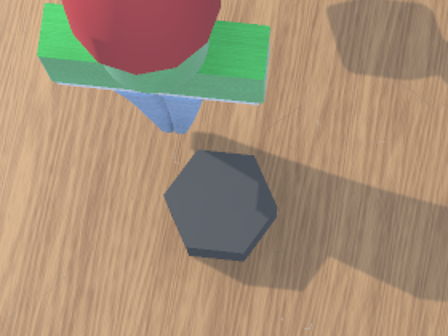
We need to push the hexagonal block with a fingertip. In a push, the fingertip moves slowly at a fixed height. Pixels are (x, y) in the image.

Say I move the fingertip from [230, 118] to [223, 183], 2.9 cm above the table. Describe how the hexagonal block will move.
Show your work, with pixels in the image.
In the image, it goes mostly down.
The center of mass is at [221, 206]. Projected to the push's height, it's at [220, 202].
The push's line passes through the center of mass.
Pushing down, through the center of mass, slides it with almost no turn.
Answer: It slides along with almost no turn.
